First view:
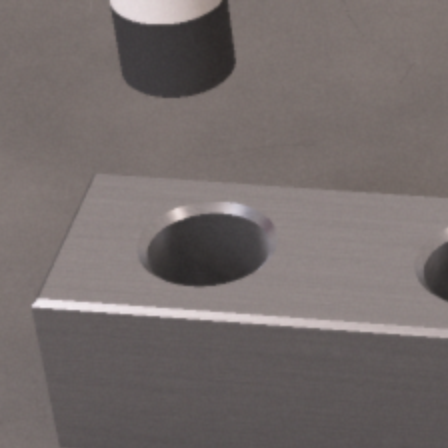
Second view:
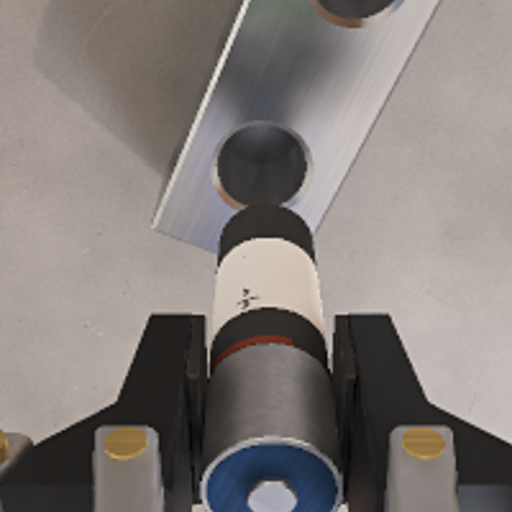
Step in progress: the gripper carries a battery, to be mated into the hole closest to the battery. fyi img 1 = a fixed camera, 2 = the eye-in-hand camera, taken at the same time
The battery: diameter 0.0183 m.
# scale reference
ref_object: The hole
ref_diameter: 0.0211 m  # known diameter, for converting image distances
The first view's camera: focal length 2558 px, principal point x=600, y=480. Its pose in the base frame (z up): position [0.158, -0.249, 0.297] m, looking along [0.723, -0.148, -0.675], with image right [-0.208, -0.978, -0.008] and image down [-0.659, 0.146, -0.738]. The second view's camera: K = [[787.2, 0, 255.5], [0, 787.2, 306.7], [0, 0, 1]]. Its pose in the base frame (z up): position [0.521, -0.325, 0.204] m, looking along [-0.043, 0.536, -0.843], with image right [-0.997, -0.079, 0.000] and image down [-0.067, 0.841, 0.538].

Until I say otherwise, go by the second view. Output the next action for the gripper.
It's lined up and straight, so guide it straight in.
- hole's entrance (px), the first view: x=207, y=243
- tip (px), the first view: x=179, y=67
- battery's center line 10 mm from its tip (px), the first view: x=171, y=14
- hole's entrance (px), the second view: x=261, y=170
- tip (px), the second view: x=266, y=245
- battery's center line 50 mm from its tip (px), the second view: x=270, y=414
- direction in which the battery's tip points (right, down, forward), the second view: [0.00, -0.54, 0.84]
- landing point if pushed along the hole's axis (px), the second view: x=264, y=172
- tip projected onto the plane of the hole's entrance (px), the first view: x=204, y=245
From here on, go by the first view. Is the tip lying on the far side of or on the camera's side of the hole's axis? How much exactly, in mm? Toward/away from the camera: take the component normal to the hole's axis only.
camera's side, 1 mm
